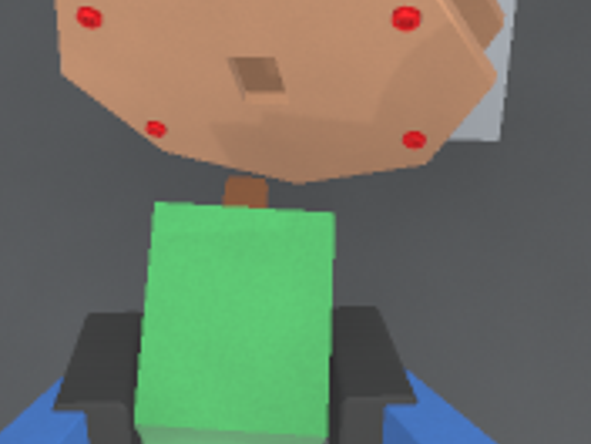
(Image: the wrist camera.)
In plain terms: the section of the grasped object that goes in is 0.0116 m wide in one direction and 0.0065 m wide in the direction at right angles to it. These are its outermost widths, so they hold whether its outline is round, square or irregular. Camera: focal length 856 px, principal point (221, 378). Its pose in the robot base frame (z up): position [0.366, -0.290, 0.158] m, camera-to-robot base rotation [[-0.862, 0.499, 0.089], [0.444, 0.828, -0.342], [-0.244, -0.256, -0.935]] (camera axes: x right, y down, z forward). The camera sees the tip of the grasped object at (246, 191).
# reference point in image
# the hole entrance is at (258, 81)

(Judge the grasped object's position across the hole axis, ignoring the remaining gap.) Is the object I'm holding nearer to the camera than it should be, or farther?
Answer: It's nearer than it should be.

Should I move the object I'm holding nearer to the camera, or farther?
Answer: I should move it farther.

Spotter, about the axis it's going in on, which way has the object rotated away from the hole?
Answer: Clockwise

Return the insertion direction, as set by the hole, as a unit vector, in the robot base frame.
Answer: [-0.62, -0.79, 0.00]

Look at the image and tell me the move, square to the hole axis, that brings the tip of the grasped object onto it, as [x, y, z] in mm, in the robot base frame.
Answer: [1.5, -1.2, -1.1]

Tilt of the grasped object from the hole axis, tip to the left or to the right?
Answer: left

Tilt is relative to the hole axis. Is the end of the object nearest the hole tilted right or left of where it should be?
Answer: left

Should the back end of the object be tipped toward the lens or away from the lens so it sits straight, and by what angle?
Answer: Away from the lens, 3.2°

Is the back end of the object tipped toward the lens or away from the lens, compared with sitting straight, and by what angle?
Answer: Toward the lens, 3.2°

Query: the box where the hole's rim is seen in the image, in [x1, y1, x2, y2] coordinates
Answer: [225, 56, 289, 104]

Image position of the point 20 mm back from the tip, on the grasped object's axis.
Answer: (238, 311)

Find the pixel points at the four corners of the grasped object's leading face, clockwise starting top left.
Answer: (229, 176), (264, 178), (261, 206), (229, 204)

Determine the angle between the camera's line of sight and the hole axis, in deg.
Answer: 58.5

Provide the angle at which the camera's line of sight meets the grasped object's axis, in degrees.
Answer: 62.3

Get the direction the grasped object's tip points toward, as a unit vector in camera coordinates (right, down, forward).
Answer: [0.07, -0.96, 0.26]
